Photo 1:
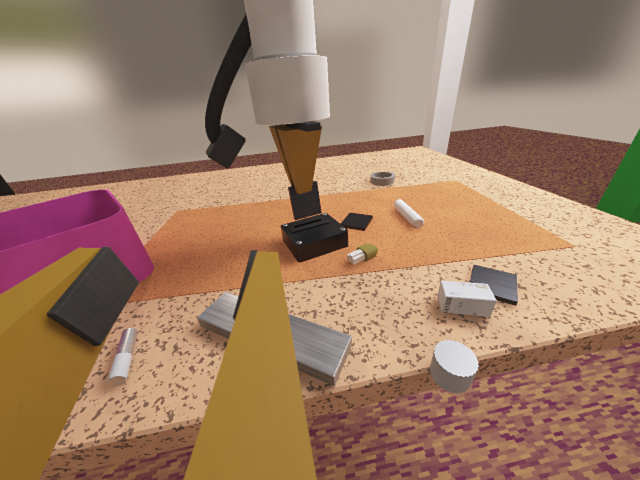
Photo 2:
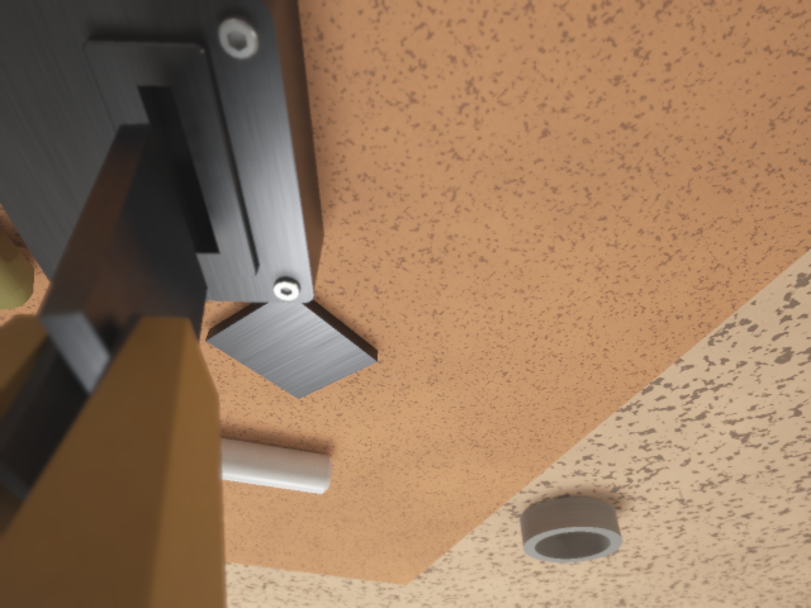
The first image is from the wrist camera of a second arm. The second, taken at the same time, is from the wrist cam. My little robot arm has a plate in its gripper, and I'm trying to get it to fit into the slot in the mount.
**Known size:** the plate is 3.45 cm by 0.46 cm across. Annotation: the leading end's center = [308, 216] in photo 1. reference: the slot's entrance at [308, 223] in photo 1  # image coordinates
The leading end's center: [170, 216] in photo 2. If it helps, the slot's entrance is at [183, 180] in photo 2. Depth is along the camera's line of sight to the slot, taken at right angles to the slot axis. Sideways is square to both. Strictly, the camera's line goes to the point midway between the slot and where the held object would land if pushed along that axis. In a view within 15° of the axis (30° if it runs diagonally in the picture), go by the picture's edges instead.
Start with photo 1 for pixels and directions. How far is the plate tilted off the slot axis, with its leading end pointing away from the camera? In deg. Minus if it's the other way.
-8

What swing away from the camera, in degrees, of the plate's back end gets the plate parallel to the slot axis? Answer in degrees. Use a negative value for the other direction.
-8

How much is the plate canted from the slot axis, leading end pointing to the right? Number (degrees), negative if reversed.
3

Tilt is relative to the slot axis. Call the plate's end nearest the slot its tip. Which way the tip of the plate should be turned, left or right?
It should be turned to the left.

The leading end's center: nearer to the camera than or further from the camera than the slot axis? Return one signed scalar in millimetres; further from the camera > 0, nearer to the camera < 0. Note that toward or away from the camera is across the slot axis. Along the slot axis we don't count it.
0

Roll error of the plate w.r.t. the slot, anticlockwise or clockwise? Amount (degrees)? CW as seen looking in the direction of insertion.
0°
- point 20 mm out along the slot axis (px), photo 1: [306, 208]
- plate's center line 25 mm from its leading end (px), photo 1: [304, 195]
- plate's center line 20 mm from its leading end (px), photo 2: [148, 299]
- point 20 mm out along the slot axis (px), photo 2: [145, 253]
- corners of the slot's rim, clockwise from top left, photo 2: [136, 85], [170, 86], [220, 254], [193, 253]
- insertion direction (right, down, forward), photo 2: [0.01, -0.71, 0.70]
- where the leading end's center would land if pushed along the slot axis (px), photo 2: [185, 185]
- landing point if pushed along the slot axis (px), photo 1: [308, 223]

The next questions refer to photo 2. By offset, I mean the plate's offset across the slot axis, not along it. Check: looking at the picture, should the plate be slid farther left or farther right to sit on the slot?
Farther left
